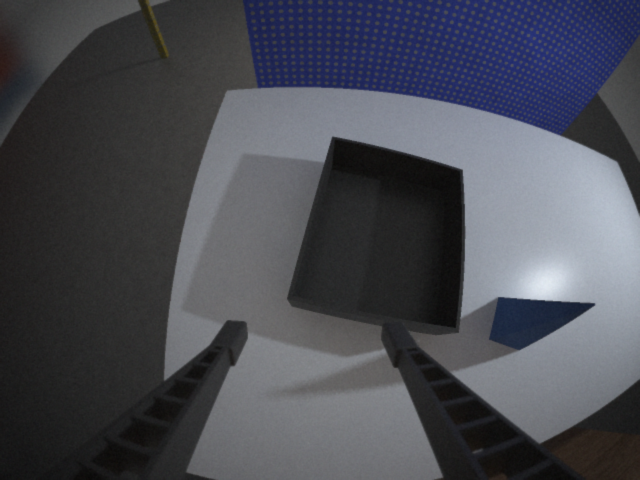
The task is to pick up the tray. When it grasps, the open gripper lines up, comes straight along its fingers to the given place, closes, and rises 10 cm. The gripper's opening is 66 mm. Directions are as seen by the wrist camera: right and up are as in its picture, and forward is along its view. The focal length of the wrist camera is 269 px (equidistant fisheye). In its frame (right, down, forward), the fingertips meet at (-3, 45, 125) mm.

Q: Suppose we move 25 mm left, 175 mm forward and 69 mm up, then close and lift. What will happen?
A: It's held firmly, and lifts cleanly.

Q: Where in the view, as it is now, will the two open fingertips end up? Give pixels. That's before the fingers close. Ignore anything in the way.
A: (266, 218) and (324, 218)

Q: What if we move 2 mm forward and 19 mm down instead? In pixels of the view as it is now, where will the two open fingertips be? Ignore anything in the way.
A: (251, 362) and (378, 363)

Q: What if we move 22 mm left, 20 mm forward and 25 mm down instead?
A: (223, 355) and (333, 360)
